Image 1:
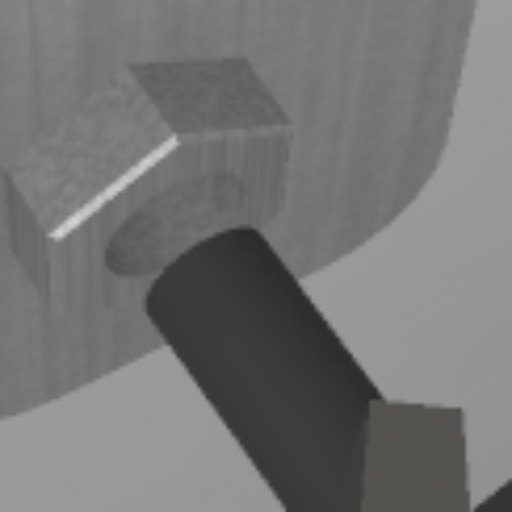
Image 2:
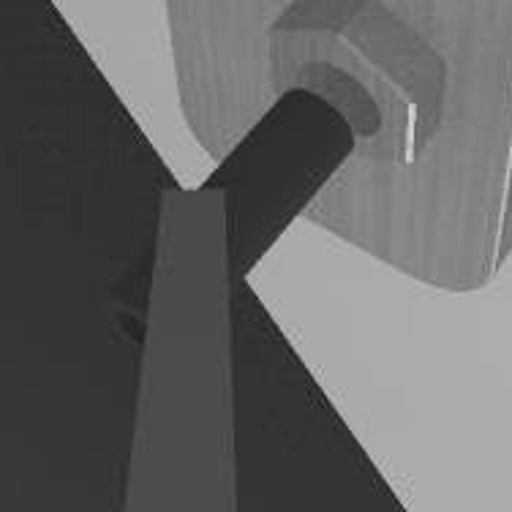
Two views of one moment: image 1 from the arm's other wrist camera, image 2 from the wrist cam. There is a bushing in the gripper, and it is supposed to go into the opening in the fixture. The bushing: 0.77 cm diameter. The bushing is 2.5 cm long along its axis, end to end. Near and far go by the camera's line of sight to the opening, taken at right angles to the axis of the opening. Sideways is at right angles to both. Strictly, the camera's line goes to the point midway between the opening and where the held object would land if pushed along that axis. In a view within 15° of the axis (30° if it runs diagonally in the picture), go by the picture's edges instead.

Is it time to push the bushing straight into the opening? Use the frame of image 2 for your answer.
Yes. It's lined up and straight, so slide it straight in.
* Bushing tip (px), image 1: (204,274)
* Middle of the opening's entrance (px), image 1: (175,225)
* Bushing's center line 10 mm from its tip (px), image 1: (303,410)
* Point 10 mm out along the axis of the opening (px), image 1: (267,362)
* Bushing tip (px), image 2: (317,122)
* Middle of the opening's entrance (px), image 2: (338,99)
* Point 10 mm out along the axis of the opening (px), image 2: (273,177)
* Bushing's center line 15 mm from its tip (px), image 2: (211,243)
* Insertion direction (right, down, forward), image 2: [0.56, -0.65, 0.51]
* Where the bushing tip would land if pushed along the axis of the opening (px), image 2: (338,96)
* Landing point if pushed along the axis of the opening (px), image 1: (174,229)
